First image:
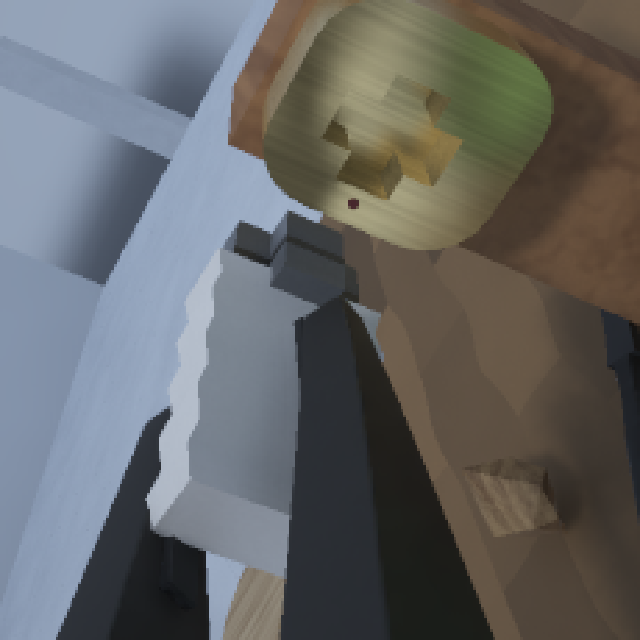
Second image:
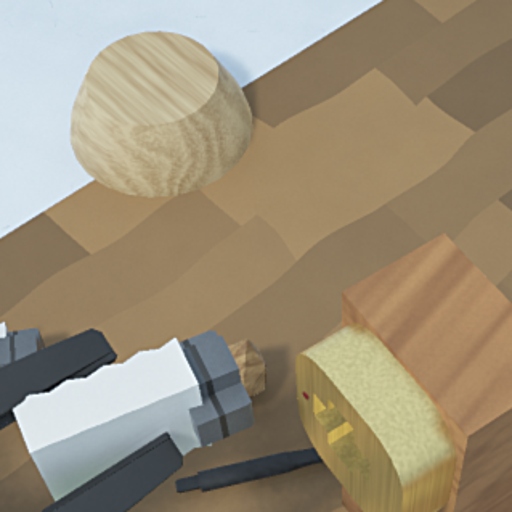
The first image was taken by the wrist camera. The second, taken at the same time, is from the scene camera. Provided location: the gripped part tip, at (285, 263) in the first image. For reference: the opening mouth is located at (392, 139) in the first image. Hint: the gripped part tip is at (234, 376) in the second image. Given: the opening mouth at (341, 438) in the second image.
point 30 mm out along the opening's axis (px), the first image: (424, 241)
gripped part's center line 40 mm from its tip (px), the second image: (55, 450)
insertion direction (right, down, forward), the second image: [0.81, -0.49, 0.32]
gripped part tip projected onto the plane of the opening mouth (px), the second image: (284, 347)
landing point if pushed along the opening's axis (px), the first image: (283, 219)
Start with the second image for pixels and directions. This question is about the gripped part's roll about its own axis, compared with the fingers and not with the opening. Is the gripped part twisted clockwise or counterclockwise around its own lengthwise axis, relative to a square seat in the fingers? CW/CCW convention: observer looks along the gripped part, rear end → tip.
counterclockwise
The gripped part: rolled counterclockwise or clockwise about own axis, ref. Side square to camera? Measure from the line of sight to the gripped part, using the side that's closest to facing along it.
counterclockwise
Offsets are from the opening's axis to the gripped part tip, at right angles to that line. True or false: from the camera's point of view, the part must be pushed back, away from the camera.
False
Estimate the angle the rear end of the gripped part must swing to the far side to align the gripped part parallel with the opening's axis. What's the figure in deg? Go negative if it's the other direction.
-5
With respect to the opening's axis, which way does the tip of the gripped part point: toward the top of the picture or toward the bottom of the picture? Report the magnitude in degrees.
down, 8°
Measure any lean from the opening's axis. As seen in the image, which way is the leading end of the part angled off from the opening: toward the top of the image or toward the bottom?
bottom
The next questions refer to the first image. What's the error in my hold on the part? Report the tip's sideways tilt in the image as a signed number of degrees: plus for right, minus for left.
5°
